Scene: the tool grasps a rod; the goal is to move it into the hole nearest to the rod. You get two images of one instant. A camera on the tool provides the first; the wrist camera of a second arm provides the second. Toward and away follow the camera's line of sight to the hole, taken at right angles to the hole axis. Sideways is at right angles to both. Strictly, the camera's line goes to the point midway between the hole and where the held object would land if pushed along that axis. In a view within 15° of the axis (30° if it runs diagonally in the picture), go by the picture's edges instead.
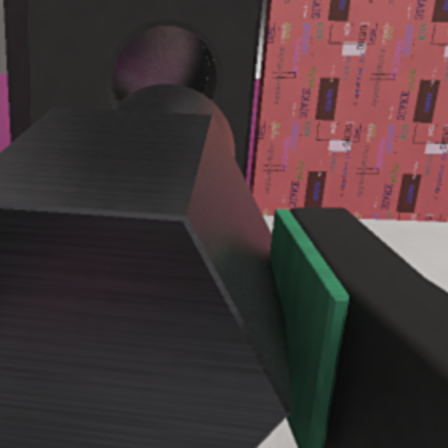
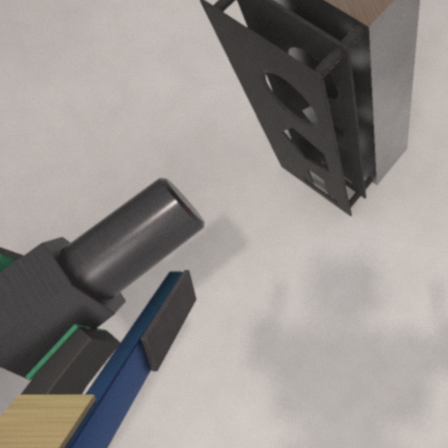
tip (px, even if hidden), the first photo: [166, 150]
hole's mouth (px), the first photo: [164, 81]
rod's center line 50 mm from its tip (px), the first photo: [134, 226]
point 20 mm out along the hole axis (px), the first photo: [170, 93]
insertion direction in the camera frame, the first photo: [0.00, -0.42, 0.91]
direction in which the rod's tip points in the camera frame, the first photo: [0.20, -0.42, 0.89]
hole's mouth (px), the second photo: [289, 100]
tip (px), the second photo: [185, 200]
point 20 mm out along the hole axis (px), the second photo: [264, 127]
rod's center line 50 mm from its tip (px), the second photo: [99, 265]
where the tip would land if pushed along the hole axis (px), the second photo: [282, 97]
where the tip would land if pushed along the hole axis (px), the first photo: [146, 89]

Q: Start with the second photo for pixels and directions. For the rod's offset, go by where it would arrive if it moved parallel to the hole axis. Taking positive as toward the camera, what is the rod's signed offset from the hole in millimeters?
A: -5.3 mm

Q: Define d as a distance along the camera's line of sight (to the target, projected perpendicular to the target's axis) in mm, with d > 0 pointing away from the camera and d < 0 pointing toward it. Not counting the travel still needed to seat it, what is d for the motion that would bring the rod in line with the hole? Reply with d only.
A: -5.3

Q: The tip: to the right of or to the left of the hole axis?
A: left

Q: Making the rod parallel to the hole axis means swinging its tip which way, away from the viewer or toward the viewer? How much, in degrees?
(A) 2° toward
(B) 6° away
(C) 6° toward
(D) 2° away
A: B

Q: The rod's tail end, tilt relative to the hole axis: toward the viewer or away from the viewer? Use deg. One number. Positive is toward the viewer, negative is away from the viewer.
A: -6

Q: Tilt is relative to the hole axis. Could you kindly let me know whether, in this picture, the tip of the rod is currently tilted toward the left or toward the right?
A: The tip is tilted toward the right.

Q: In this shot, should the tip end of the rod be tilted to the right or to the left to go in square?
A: It should be tilted to the left.
